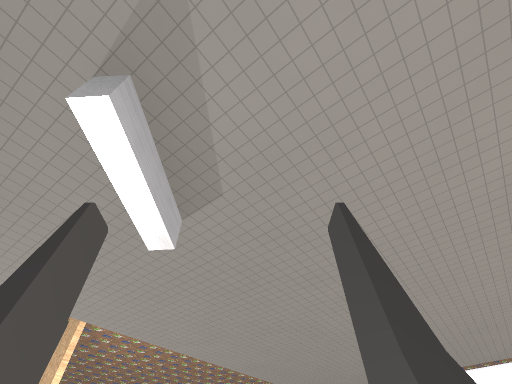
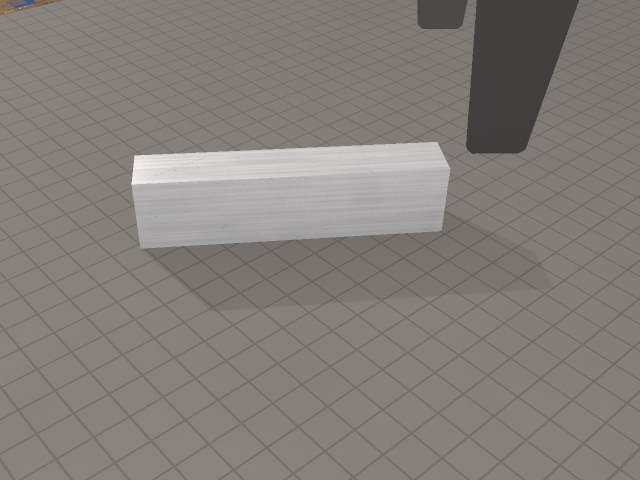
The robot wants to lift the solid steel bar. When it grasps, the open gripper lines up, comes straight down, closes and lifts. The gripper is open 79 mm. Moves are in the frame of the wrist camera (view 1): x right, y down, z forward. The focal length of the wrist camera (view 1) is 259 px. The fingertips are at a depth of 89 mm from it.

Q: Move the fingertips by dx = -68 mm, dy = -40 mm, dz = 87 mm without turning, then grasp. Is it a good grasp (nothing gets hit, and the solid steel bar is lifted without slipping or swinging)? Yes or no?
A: Yes

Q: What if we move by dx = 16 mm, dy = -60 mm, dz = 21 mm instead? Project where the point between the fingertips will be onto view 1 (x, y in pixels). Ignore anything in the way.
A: [264, 69]

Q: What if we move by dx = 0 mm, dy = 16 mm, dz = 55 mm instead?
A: [232, 234]

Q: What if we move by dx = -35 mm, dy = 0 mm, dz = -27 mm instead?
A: [58, 225]

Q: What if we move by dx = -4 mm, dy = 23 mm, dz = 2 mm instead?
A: [207, 279]
